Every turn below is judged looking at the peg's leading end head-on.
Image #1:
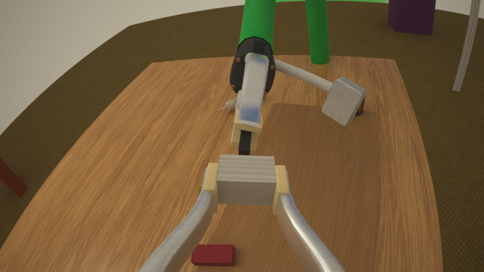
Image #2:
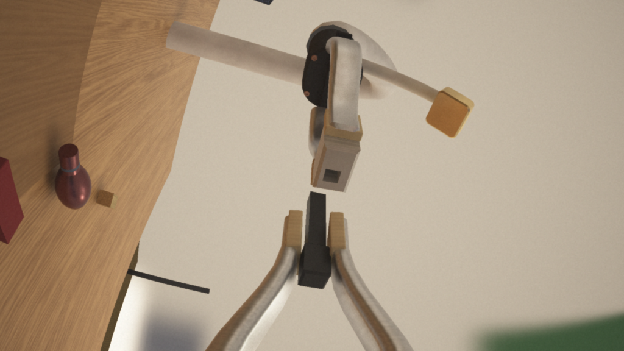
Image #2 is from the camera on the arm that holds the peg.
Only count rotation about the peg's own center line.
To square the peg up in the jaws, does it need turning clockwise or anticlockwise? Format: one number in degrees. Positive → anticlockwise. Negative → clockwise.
-12

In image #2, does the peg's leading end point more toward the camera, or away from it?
away

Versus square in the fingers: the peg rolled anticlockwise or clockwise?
anticlockwise
